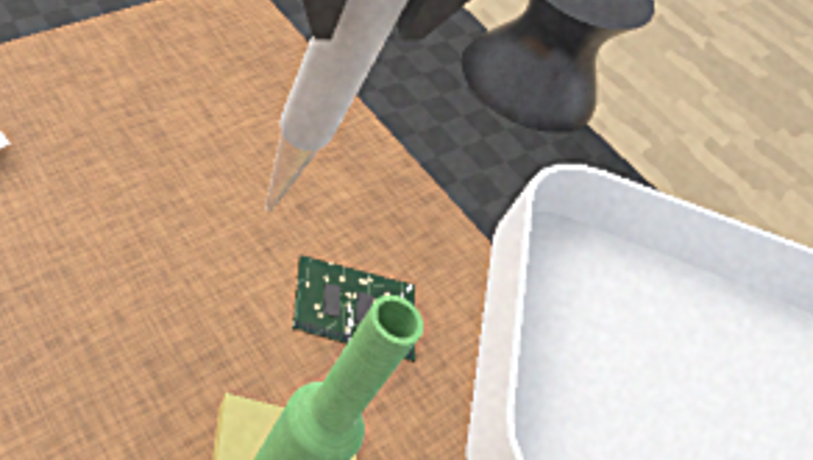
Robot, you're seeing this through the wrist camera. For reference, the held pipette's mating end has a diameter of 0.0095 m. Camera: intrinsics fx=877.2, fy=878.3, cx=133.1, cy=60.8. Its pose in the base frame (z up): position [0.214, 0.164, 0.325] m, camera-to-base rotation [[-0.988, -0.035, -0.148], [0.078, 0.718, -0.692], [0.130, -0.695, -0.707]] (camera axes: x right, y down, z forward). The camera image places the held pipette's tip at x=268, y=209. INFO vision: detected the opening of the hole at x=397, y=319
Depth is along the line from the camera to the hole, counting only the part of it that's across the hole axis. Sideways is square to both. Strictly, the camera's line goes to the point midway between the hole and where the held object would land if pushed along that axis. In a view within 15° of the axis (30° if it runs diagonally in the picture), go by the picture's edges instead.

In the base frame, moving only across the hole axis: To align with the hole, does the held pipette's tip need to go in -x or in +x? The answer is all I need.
-x

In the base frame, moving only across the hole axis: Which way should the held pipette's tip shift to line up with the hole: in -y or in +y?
+y

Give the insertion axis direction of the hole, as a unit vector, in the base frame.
[0.00, 0.00, -1.00]

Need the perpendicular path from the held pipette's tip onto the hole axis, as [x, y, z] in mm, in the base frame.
[-35.9, 19.8, 0.0]

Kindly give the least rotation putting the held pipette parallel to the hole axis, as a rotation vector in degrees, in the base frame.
[17, -9, 0]

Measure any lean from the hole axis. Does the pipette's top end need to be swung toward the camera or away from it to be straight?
The top end needs to be swung away from the camera.

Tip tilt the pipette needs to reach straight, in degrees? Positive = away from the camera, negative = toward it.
-19°

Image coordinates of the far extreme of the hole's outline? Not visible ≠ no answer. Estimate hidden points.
x=404, y=303

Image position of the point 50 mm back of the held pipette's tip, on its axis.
x=302, y=135

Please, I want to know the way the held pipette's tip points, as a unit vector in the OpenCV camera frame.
[0.00, 0.45, 0.89]

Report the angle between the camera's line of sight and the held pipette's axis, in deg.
19°

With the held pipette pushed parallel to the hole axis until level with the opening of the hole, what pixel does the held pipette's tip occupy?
x=250, y=252

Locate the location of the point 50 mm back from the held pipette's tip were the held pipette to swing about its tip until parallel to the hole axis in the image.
x=324, y=73
